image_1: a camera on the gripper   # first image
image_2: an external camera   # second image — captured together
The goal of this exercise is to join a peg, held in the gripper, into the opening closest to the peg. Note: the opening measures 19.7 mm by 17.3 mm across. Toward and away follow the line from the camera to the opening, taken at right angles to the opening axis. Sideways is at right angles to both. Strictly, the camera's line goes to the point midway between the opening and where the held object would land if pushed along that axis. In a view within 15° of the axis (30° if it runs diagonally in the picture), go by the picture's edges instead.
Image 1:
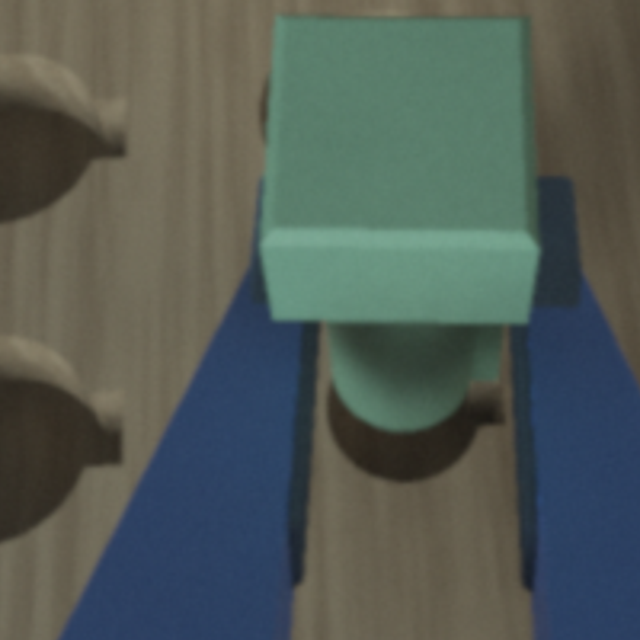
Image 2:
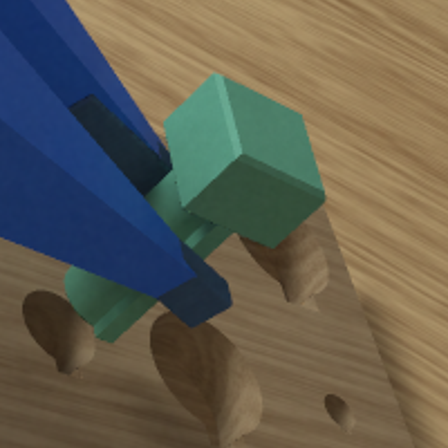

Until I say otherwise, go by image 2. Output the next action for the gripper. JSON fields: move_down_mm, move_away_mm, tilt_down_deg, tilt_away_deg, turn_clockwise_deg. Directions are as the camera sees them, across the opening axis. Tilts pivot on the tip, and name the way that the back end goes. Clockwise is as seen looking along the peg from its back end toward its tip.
{"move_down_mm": -0.9, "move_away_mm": -0.9, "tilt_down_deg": 0, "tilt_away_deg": 0, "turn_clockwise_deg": -5}
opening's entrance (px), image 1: [403, 405]
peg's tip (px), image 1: [402, 364]
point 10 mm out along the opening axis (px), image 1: [403, 372]
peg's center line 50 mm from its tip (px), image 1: [400, 131]
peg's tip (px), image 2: [93, 301]
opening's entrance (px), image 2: [58, 327]
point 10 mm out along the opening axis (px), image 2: [91, 297]
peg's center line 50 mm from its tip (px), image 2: [266, 139]
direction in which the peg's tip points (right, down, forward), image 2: [-0.61, 0.63, 0.48]
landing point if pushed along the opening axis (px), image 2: [63, 329]
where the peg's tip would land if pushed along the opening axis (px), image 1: [402, 395]
